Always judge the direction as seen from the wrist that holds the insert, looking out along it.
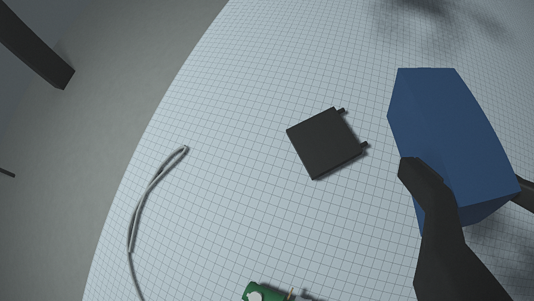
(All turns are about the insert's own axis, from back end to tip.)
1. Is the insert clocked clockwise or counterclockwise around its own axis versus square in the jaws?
counterclockwise
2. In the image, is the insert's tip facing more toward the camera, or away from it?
away
